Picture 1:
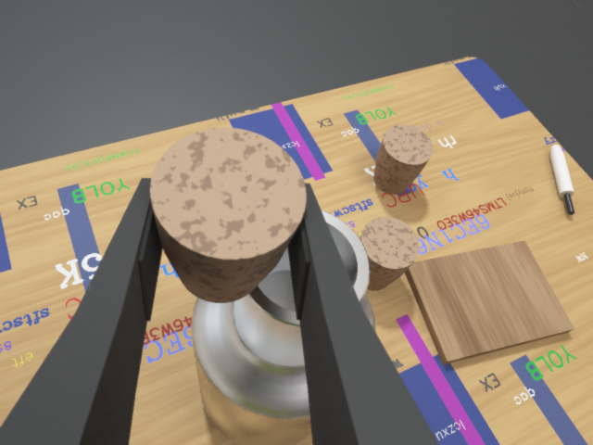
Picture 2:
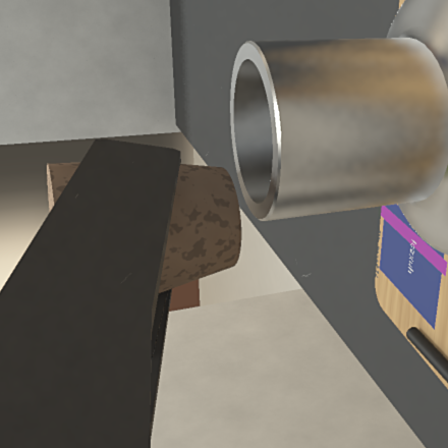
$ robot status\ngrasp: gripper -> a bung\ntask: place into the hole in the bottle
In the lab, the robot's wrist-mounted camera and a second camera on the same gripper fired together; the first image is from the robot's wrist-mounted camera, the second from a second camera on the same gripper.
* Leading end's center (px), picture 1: (220, 261)
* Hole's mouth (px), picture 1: (304, 261)
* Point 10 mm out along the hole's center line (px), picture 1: (311, 241)
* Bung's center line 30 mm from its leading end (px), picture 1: (230, 193)
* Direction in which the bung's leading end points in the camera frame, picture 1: [-0.19, 0.47, 0.86]
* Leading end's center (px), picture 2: (225, 216)
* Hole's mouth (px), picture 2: (251, 131)
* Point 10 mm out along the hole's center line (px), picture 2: (196, 135)
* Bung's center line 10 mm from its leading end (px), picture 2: (175, 223)
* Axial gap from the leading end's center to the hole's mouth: 3.6 mm
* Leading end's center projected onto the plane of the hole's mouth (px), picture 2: (242, 214)
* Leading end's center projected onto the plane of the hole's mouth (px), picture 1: (220, 268)
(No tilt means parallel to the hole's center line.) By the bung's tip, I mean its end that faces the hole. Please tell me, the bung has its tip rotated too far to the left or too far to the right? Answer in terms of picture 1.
Too far to the left.
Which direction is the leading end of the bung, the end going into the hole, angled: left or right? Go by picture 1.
left
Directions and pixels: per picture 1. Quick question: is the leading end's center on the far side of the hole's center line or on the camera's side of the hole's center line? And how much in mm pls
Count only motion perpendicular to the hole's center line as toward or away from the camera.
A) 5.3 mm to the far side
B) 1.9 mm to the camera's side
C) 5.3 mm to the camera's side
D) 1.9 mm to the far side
C
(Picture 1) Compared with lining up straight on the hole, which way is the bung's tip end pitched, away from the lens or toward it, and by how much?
Away from the lens, 3°
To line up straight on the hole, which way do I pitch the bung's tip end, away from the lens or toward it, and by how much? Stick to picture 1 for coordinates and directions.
Toward the lens, 3°
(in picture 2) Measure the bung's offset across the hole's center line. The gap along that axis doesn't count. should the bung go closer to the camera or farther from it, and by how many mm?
closer to the camera, 13.0 mm
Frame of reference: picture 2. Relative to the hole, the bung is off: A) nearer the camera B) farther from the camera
B
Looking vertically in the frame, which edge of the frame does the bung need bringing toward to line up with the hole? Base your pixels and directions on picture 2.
The top edge
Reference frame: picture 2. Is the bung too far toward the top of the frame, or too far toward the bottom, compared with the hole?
Too far toward the bottom
